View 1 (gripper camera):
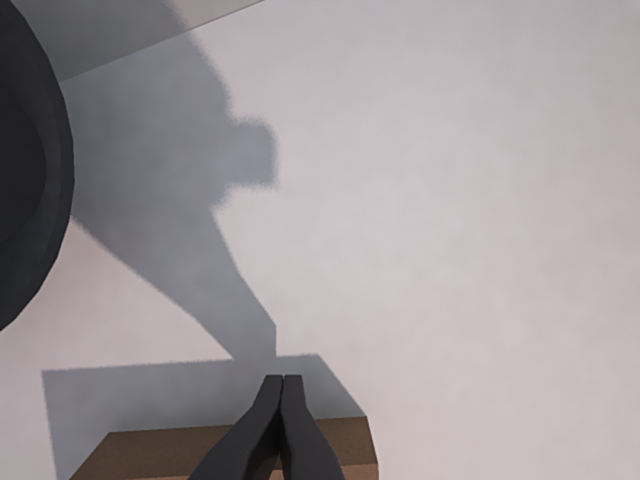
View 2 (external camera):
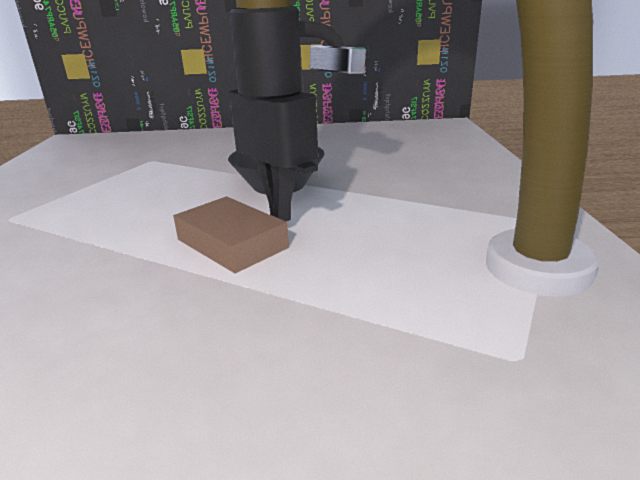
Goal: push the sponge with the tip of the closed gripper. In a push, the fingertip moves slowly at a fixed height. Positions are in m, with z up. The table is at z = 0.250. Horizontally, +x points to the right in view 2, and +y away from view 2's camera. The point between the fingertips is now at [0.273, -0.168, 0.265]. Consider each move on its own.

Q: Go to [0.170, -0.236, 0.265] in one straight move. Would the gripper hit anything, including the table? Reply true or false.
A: true

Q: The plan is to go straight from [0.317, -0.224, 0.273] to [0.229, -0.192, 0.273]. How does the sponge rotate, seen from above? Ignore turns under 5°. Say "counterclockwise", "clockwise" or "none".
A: none

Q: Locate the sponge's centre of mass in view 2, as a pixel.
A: [230, 231]

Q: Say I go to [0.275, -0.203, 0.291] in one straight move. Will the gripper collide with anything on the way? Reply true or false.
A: true

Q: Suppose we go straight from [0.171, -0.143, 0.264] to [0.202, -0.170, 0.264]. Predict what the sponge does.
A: It slides along with almost no turn.

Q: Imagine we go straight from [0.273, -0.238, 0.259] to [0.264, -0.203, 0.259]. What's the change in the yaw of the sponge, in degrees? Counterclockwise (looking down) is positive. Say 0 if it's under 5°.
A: 12

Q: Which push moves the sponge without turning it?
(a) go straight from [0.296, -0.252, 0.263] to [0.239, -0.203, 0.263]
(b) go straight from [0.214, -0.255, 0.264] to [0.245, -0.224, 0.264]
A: (a)

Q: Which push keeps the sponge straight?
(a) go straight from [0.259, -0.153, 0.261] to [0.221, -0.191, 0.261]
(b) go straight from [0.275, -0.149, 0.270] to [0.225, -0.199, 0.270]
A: (a)
